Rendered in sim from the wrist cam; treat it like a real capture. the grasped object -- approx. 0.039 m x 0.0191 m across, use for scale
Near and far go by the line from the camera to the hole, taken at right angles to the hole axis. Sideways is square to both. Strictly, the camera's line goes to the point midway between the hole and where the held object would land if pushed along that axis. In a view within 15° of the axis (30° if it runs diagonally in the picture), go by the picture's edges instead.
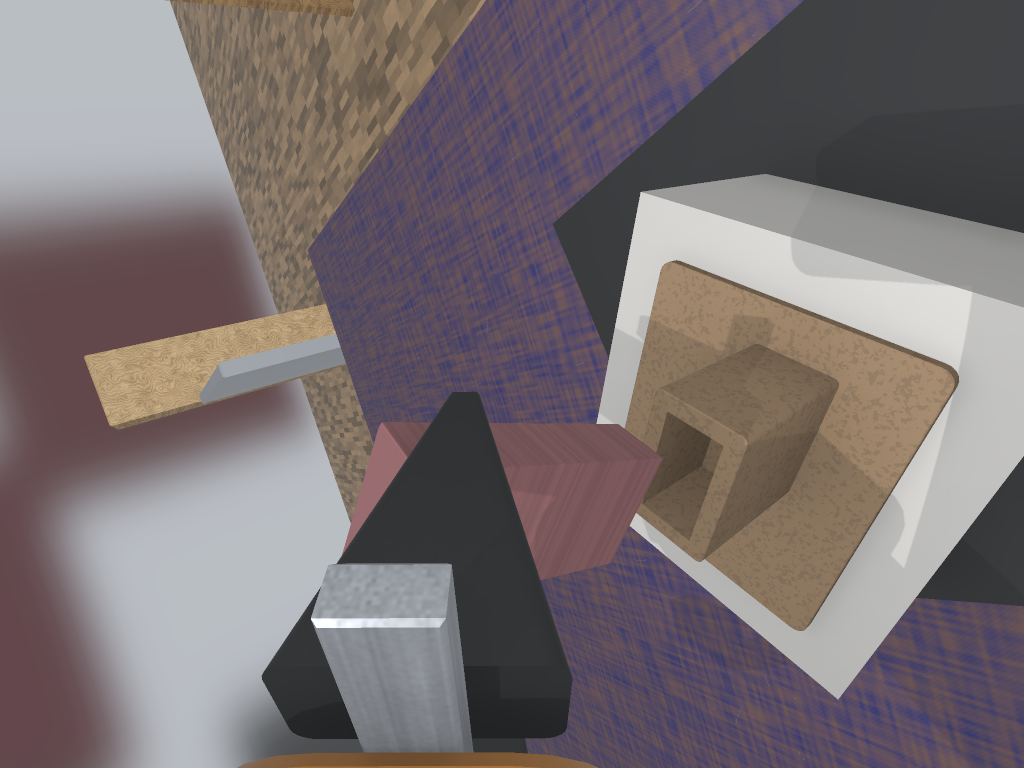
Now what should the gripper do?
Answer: Tilt the grasped object's back end 15 degrees toward the bottom of the picture and 14 degrees to the far side, pivoting on its tip. Shift the grasped object 5.9 mm toward the bottom of the picture and 7.2 mm to the near side. Then guide it straight in.

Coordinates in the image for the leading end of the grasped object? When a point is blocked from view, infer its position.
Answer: [616, 493]

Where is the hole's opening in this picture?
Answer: [678, 477]

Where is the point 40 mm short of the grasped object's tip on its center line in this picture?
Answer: [518, 504]

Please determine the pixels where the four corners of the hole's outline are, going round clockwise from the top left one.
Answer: [667, 411], [723, 446], [689, 540], [642, 503]

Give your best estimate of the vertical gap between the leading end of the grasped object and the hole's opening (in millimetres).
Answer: 19.1 mm

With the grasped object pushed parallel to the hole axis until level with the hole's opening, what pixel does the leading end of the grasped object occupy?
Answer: [655, 470]

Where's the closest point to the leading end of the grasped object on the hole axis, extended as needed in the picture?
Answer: [639, 502]
